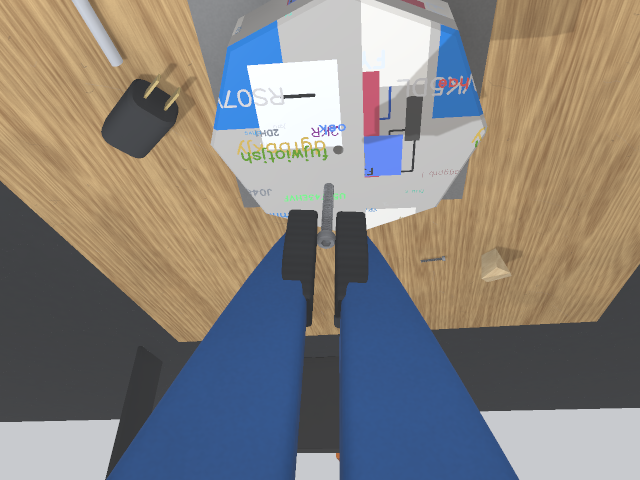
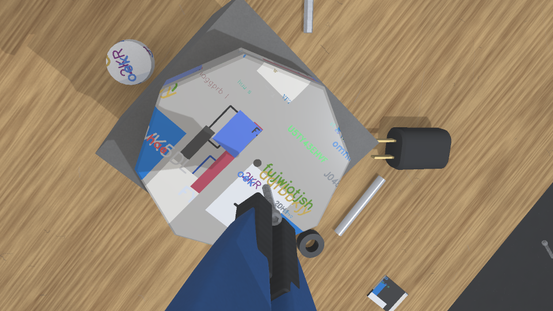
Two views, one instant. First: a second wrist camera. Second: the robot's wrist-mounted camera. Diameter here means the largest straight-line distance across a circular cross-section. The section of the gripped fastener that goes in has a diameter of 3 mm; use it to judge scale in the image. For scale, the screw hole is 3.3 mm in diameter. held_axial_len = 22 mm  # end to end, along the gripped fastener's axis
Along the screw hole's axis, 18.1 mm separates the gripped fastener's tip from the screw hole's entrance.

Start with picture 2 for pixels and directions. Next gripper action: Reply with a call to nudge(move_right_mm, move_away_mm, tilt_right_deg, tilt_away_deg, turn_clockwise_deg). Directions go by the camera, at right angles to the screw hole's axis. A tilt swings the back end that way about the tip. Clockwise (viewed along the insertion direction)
nudge(-1.0, -2.3, 0, -1, 0)
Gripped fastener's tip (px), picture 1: (328, 186)
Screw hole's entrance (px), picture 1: (338, 149)
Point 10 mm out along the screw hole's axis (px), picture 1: (337, 169)
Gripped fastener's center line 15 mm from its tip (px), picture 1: (327, 223)
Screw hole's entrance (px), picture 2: (257, 163)
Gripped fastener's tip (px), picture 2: (266, 187)
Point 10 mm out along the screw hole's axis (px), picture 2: (259, 173)
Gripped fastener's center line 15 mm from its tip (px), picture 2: (271, 208)
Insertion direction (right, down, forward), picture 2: [-0.13, -0.37, 0.92]
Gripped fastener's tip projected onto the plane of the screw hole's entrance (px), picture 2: (261, 167)
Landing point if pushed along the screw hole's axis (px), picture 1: (330, 149)
